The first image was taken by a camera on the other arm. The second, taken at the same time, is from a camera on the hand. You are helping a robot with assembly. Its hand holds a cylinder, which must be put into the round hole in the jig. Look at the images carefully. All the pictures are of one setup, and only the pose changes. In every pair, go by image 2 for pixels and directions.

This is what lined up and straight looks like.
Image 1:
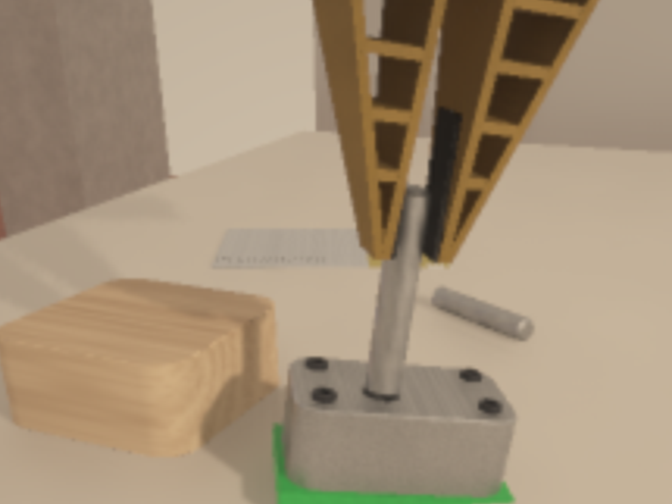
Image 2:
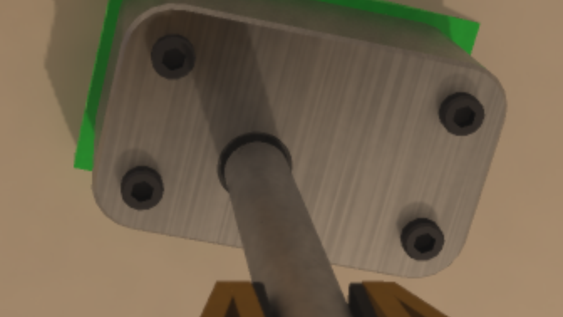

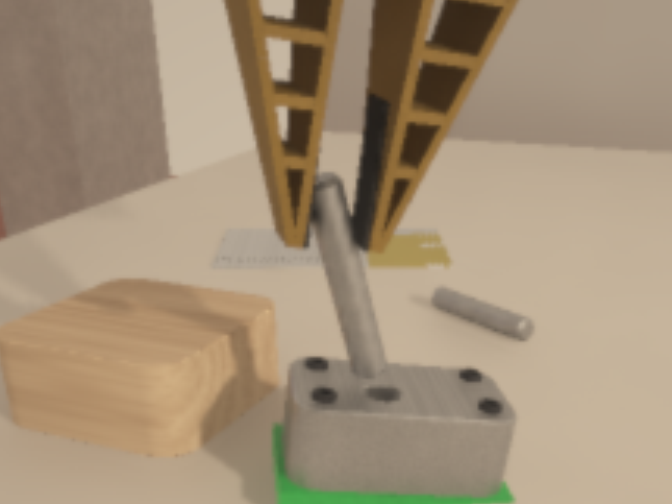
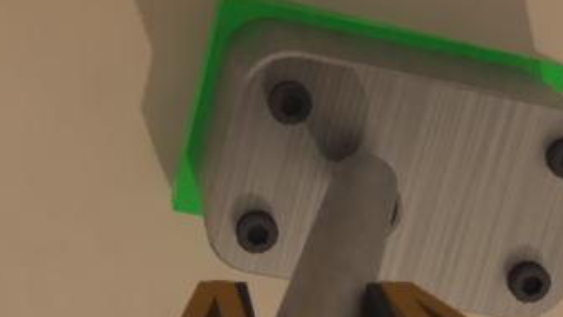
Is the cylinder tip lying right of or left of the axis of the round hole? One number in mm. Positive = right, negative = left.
-0.8
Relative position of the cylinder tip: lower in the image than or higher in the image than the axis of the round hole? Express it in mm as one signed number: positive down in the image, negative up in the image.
-4.6
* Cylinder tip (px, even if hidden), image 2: (366, 180)
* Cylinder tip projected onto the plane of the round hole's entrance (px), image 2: (360, 171)
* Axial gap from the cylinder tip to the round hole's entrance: 2.4 mm
